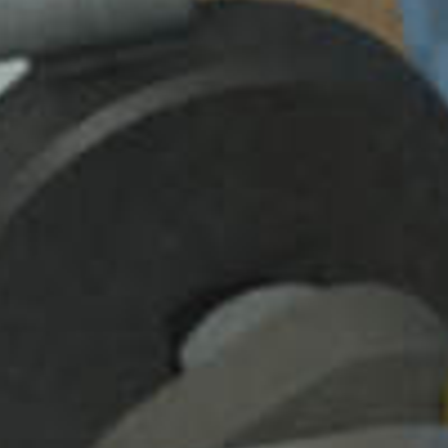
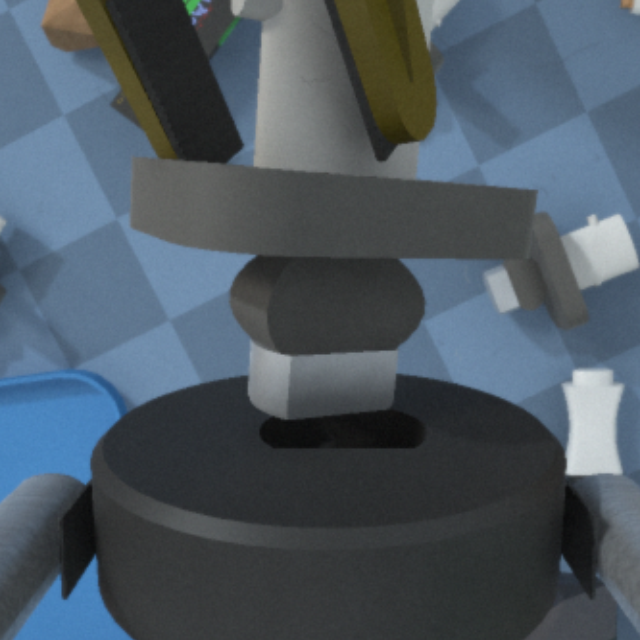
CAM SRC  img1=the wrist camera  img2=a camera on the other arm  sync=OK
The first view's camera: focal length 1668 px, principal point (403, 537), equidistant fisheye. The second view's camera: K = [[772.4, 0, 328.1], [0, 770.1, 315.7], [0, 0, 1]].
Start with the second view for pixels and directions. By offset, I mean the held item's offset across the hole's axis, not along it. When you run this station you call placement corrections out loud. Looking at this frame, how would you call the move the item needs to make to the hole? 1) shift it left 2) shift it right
2

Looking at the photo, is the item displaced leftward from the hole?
Yes

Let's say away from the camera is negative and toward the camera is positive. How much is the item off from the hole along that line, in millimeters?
-2.4 mm

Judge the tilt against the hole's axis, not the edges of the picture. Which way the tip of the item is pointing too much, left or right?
It points too much to the left.

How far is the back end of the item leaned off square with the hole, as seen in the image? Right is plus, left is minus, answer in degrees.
4.7°

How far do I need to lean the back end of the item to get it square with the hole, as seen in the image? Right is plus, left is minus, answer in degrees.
-4.7°
